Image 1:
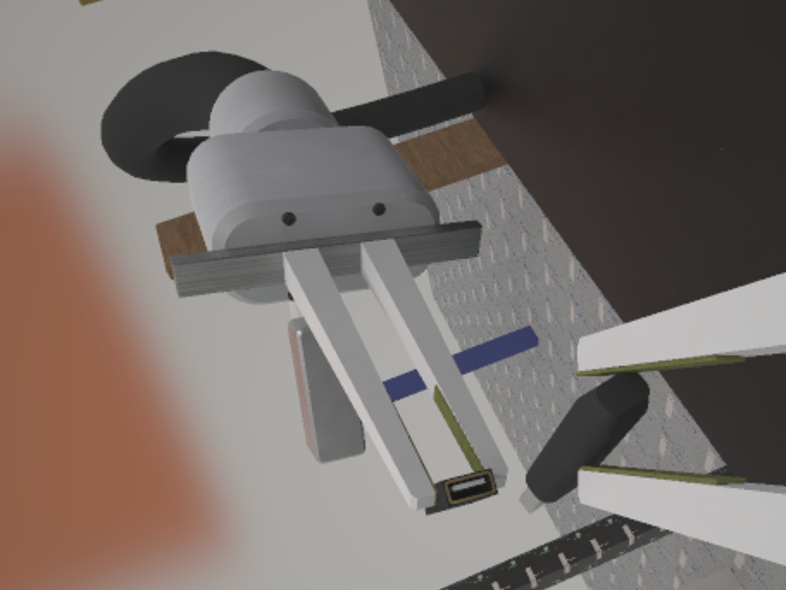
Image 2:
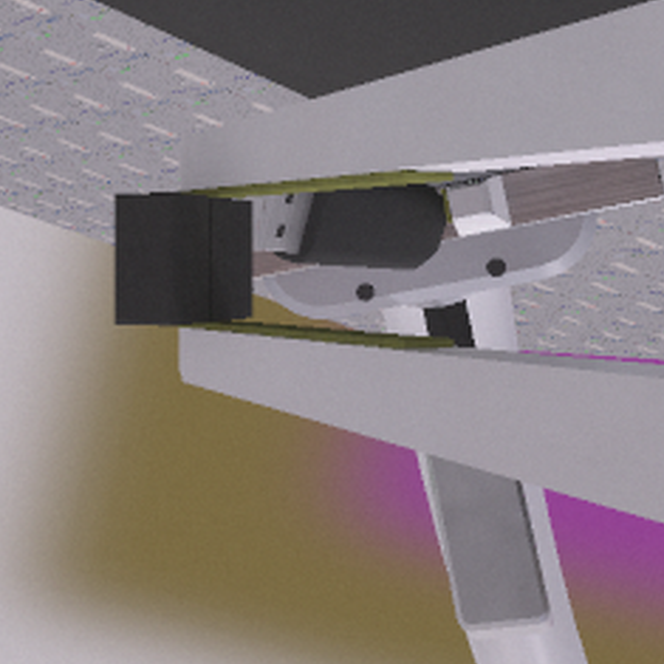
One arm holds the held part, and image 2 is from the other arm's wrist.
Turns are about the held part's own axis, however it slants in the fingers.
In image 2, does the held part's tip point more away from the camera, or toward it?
Toward
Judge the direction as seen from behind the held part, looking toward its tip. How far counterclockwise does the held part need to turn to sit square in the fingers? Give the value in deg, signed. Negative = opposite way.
-30.6
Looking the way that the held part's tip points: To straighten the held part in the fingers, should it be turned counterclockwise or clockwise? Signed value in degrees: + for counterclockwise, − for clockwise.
-30.6
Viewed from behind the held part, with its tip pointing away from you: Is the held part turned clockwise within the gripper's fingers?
No
